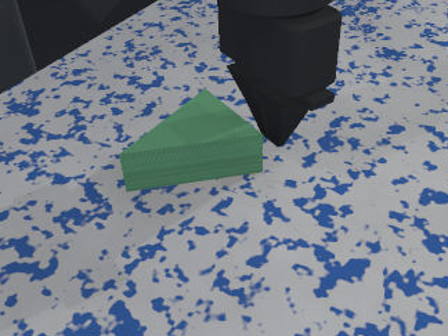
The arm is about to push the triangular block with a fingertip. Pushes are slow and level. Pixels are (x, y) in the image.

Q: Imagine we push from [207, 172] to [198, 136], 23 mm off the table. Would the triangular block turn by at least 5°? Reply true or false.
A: false

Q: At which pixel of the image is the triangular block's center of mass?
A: [198, 142]
